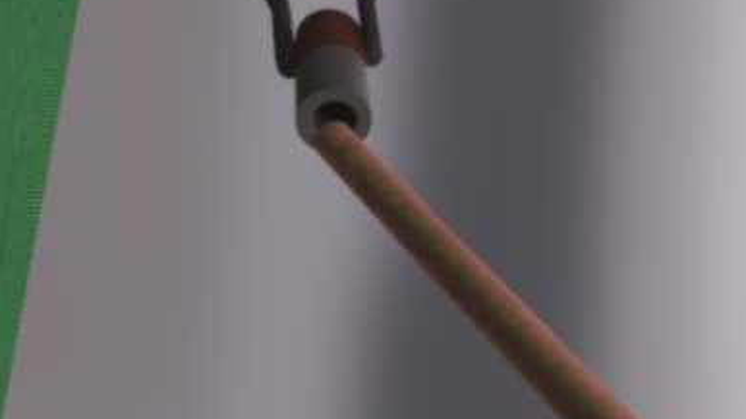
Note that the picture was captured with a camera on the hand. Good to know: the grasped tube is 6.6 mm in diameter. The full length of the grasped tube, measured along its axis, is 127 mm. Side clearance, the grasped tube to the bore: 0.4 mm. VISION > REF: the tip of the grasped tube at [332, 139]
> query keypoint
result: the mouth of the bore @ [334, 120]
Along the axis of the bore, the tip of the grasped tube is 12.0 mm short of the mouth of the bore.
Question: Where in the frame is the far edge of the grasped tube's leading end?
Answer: [333, 156]
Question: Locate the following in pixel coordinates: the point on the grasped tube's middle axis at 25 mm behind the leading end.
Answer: [390, 201]
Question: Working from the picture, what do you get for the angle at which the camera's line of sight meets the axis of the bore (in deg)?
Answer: 27
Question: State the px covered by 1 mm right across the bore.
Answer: 5.9
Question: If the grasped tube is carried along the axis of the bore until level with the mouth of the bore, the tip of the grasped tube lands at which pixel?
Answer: [330, 108]
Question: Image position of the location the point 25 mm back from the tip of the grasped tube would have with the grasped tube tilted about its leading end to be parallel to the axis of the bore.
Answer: [336, 216]
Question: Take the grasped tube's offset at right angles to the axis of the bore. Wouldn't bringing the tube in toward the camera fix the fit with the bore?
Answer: No
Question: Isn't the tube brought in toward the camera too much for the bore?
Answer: Yes
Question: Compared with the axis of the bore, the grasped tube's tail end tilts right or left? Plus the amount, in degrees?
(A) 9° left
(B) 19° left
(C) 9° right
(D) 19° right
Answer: D
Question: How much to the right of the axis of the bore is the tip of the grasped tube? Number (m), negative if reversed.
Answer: -0.0005
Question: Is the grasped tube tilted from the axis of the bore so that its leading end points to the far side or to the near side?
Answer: far side
